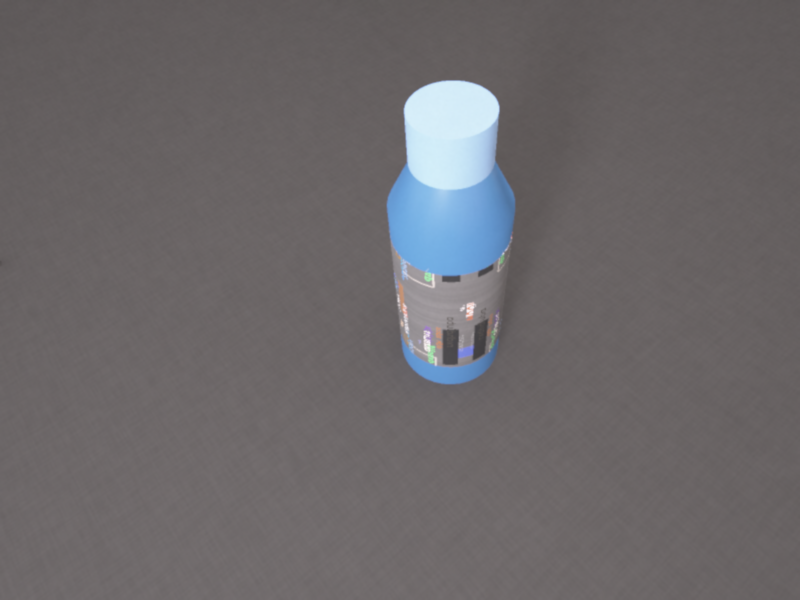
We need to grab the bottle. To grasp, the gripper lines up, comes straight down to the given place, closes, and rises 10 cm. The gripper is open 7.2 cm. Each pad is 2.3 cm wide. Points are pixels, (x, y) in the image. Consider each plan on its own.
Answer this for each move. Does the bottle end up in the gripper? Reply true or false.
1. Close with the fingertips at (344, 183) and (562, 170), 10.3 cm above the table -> true
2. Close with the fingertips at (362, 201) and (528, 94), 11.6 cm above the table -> true
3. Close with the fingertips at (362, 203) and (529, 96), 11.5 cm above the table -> true
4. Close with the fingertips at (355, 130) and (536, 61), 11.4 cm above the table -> false
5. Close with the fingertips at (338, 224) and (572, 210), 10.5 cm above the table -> false
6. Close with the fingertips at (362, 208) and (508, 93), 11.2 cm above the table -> true
